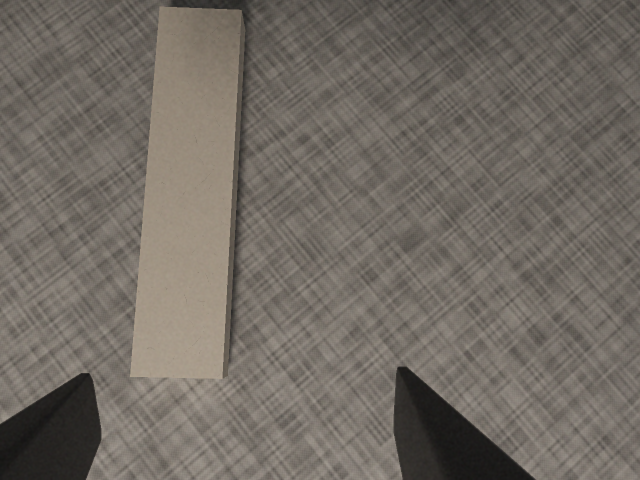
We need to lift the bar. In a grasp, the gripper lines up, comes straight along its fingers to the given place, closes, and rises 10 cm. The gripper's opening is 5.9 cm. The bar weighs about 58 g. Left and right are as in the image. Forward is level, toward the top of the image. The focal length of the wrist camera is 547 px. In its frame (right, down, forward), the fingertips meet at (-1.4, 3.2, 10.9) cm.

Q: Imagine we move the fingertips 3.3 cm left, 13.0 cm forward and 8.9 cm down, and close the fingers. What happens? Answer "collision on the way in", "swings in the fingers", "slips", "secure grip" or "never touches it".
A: secure grip
